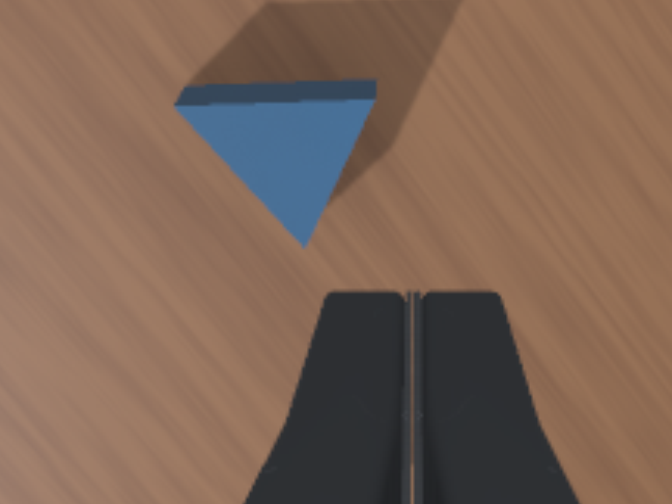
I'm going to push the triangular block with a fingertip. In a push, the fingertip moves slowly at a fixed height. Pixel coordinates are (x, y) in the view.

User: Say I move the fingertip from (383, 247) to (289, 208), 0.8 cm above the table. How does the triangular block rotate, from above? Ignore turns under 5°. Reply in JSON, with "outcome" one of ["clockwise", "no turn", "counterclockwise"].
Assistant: {"outcome": "clockwise"}
